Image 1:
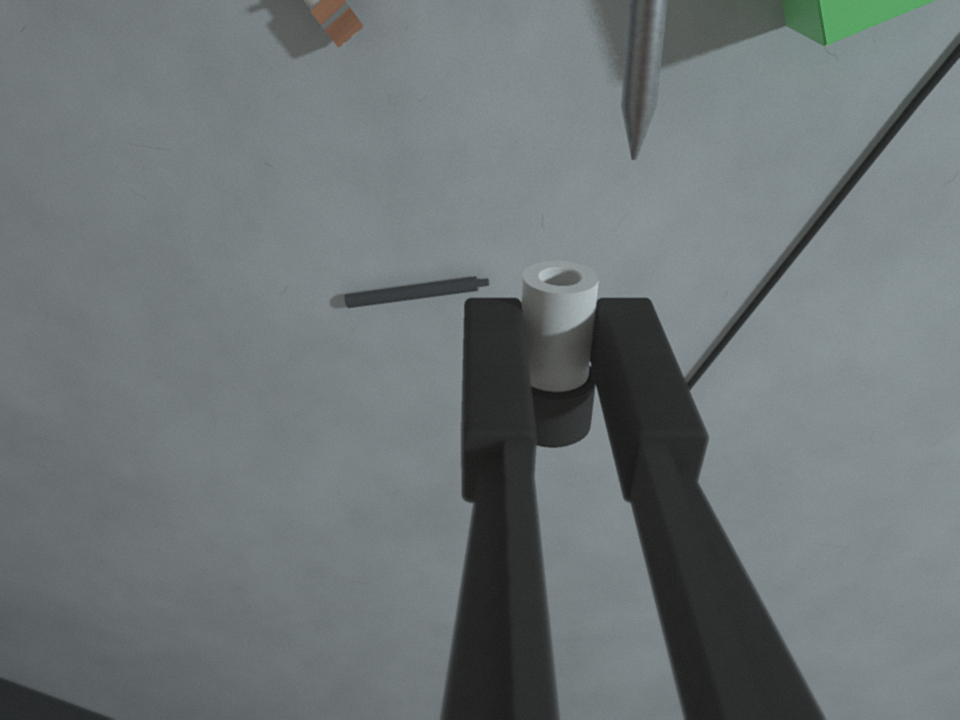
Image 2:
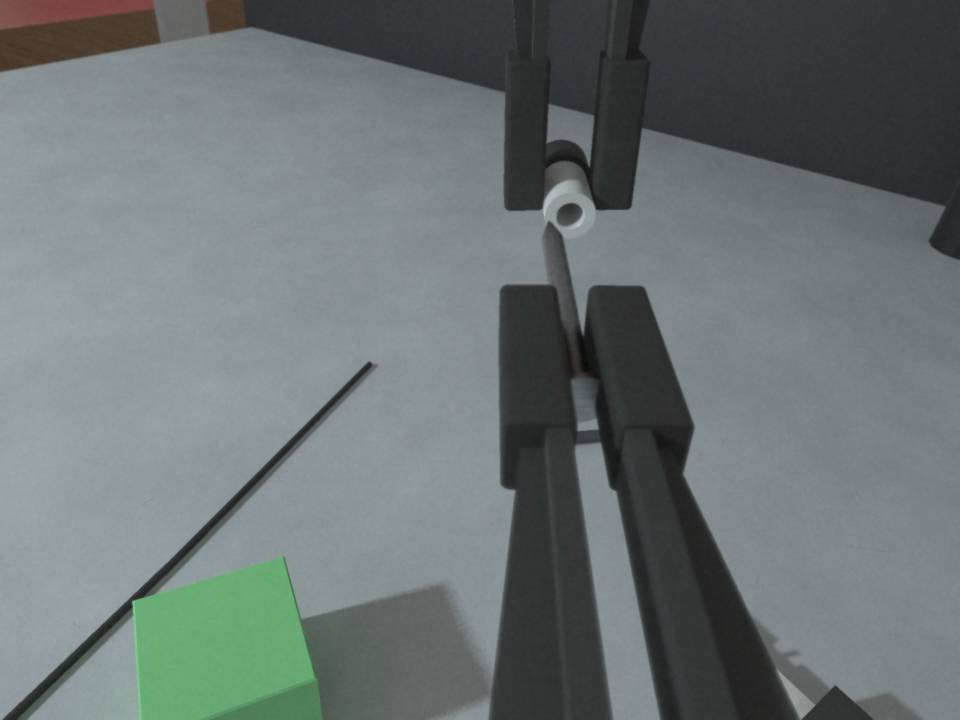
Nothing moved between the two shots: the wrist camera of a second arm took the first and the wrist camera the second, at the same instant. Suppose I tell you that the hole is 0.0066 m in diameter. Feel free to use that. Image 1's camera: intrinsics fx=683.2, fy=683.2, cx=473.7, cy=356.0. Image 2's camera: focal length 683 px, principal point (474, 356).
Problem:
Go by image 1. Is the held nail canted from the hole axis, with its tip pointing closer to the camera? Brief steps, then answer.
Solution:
If it were straight, the held nail would be seen about 74° from end-on
It's seen about 78° from end-on
Its tail end leans 78 - 74 = 4° farther from the camera, so its tip points closer to the camera
So: Yes

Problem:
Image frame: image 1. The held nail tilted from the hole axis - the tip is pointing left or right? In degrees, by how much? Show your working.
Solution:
Tip at (634, 159)
10 mm back along its center line: (641, 80)
If it were straight, that would be at (643, 81)
The difference has a component of 2.7 px left
At about 7.97 px/mm, that's 2.7 / 7.97 = 0.3 mm
Its tail end leans asin(0.3 / 10) = 2° that way, so its tip points right
So: 2° right

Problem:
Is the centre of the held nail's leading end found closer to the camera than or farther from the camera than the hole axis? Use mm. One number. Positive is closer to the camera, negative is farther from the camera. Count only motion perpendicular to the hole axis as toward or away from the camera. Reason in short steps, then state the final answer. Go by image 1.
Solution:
Image 1: tip at (634, 159), hole at (560, 276)
Image 2: tip at (549, 221), hole at (570, 216)
Let g be the gap along the axis, d the offset away from image 1's camera, and s the offset to the right in image 1
s ≈ 9.1 mm
In image 1 it looks 16.3 mm out along the axis: 0.9 g + 0.43 d - 0.02 s = 16.3
In image 2 it looks 0.1 mm out along the axis: 0.46 g + 0.8 d - 0.39 s = 0.1
Solving: g = 22.2 mm, d = -8.2 mm
So: +8.2

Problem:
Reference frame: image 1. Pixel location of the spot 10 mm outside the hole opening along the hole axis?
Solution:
(564, 218)

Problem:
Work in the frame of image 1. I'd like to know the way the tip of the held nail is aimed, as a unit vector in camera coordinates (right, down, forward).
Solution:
[0.02, 0.88, 0.47]

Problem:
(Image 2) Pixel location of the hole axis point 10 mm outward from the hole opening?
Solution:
(574, 235)

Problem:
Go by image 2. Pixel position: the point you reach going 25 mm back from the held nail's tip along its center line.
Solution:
(561, 294)

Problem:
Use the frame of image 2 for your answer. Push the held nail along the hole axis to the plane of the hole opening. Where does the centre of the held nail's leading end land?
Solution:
(542, 178)

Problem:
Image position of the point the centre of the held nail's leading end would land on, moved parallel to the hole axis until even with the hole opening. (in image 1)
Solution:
(615, 304)

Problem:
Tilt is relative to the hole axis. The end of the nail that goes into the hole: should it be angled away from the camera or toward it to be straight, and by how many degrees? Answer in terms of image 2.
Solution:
Away from the camera, 4°

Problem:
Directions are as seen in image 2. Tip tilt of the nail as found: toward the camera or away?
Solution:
As found, the tip is tilted 4° toward the camera.
